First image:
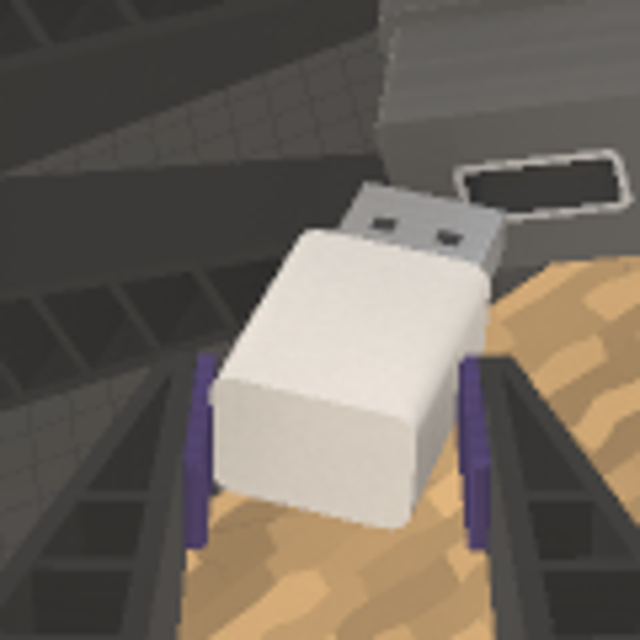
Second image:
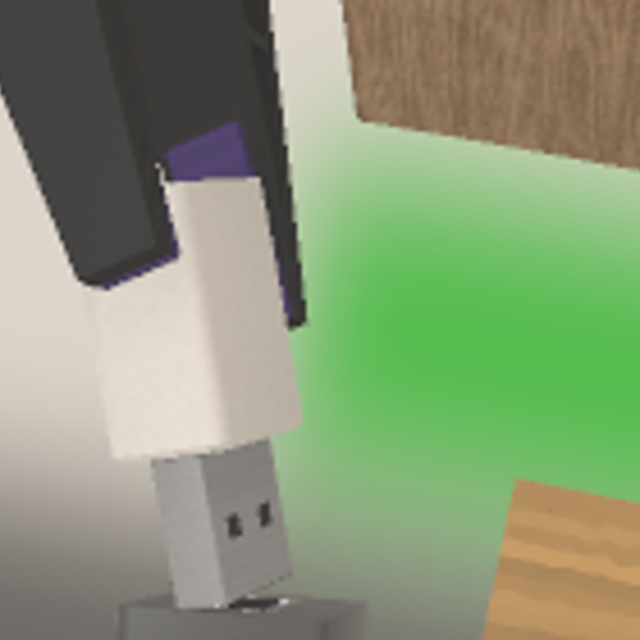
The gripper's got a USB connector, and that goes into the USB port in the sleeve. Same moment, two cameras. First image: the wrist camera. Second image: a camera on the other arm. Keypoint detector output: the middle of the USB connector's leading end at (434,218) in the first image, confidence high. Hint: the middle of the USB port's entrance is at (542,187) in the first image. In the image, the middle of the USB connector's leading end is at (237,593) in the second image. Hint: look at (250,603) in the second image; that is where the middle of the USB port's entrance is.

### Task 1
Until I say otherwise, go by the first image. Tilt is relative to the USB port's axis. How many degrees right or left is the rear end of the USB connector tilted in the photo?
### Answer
10° left.
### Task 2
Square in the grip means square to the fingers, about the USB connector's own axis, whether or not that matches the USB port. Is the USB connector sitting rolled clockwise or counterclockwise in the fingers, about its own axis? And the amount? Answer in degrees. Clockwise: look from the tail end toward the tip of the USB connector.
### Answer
clockwise, 3°
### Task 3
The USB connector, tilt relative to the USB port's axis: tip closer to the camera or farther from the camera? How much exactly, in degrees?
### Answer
farther, 9°
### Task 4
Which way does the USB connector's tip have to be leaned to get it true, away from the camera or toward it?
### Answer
Toward
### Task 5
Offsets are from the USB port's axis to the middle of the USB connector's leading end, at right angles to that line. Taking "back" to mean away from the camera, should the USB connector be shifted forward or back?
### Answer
forward
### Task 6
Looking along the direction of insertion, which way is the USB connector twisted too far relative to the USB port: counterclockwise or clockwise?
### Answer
clockwise
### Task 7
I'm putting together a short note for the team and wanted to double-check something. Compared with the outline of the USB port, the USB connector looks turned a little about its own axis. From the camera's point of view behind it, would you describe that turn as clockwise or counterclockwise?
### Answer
Clockwise
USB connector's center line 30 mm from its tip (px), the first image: (321,434)
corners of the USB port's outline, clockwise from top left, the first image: (461,173), (612,156), (623,202), (475,218)
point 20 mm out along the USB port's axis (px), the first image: (522,364)
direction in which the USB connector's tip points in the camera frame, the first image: [0.30, -0.53, 0.79]
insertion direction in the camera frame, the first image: [0.14, -0.69, 0.71]
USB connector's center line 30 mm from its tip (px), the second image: (171,222)
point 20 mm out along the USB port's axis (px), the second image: (263,367)
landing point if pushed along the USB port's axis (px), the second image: (236,611)
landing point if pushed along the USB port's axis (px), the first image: (435,206)
